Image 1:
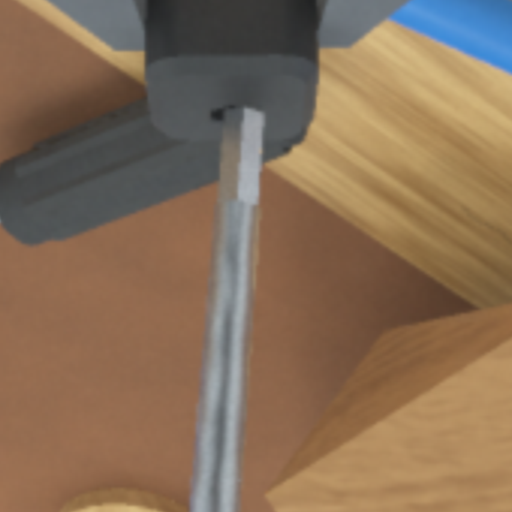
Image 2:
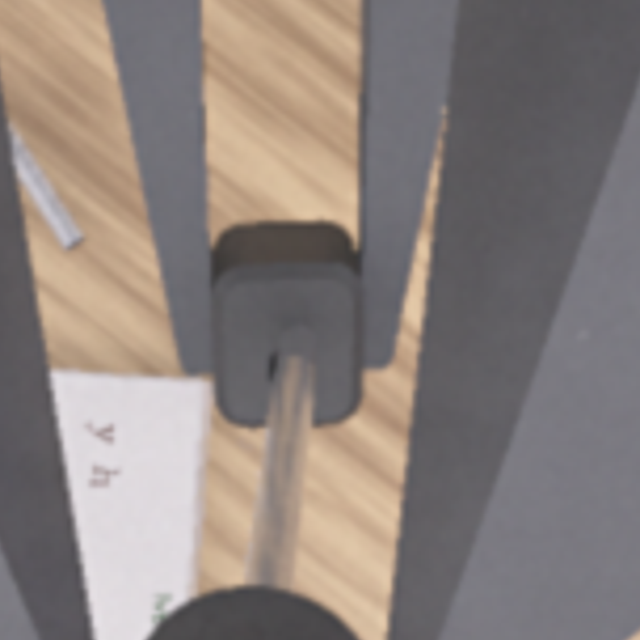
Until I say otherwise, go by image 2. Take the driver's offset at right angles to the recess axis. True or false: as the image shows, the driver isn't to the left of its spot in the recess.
True
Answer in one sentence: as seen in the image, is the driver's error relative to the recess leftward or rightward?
Its error is rightward.
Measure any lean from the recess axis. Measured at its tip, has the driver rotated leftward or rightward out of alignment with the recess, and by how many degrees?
Rightward, 5°
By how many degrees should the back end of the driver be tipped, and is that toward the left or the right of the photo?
5°, toward the right.
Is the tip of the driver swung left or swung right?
It's swung right.
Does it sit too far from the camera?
No.
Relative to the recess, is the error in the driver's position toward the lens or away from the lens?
Toward the lens
